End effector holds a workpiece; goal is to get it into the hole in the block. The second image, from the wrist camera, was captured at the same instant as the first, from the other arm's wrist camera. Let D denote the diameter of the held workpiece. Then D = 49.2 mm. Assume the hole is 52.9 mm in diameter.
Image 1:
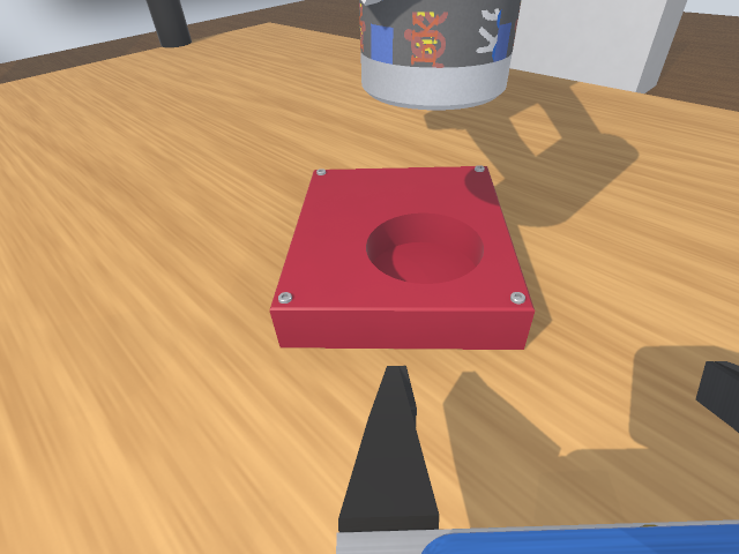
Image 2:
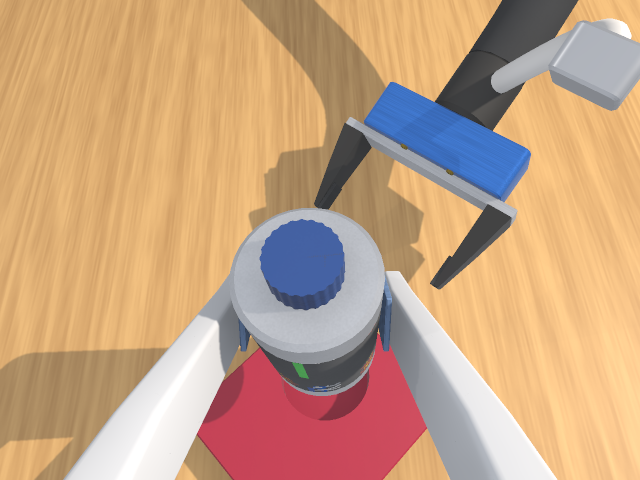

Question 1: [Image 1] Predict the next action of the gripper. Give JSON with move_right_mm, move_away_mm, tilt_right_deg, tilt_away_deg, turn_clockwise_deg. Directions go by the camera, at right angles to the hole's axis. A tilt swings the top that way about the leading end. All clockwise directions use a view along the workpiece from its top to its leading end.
{"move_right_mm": -0.7, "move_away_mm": 0.6, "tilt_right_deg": -2, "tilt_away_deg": -2, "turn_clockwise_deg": 0}
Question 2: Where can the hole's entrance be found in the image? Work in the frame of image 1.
(424, 244)
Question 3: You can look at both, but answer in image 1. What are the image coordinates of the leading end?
(432, 88)
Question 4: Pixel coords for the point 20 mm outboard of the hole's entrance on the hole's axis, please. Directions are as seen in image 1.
(425, 206)
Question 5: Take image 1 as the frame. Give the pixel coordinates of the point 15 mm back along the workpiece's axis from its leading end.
(435, 40)
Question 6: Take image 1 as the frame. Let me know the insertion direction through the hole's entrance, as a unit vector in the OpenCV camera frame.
[0.05, 0.75, 0.65]
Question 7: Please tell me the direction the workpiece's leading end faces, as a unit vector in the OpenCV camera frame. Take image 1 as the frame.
[0.02, 0.77, 0.63]
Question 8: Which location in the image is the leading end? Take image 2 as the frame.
(322, 342)
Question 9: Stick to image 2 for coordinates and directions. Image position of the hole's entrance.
(325, 373)
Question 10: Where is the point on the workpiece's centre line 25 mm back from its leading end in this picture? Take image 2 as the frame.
(318, 326)
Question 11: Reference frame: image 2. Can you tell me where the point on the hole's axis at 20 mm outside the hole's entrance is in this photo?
(324, 366)
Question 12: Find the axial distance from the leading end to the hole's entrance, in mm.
68.5
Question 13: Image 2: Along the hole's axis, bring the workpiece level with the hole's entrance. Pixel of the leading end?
(325, 372)
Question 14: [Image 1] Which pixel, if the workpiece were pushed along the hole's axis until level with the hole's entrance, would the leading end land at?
(425, 245)
